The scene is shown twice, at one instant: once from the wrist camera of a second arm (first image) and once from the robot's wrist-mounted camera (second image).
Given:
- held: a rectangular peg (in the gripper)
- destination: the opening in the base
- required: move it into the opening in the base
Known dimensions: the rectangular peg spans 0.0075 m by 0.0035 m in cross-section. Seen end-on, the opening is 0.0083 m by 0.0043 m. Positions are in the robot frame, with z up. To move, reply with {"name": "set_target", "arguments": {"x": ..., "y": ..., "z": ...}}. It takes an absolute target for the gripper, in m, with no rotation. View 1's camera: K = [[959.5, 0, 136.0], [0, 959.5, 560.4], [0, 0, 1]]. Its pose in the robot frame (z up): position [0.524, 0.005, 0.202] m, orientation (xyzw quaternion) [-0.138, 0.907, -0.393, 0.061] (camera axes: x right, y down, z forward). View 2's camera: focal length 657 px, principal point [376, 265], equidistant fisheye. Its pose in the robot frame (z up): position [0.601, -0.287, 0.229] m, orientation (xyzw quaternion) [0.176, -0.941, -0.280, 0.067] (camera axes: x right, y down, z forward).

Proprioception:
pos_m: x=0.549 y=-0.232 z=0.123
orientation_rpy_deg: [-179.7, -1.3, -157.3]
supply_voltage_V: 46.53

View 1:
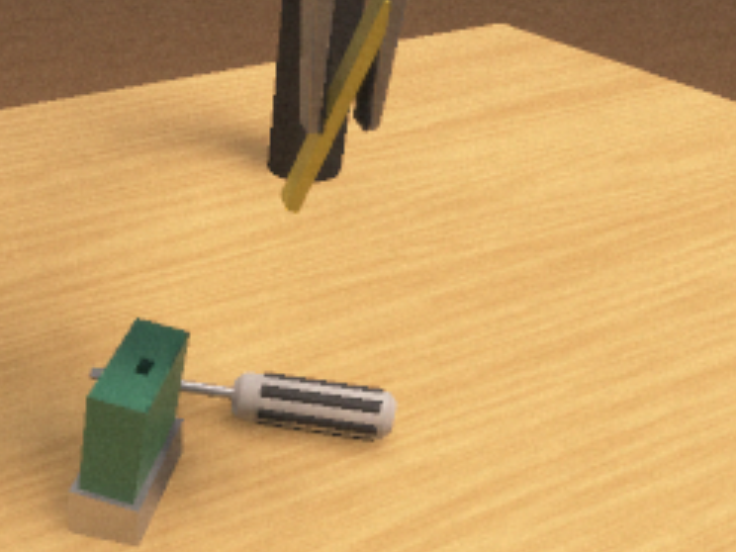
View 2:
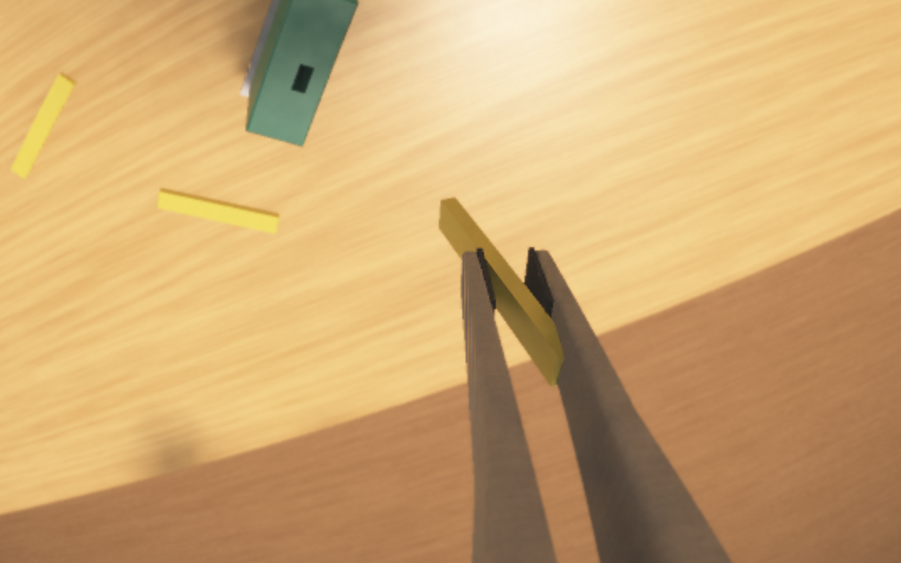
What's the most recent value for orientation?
[-179.7, -1.3, -157.3]
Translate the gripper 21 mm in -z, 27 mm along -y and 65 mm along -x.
{"name": "set_target", "arguments": {"x": 0.484, "y": -0.259, "z": 0.102}}
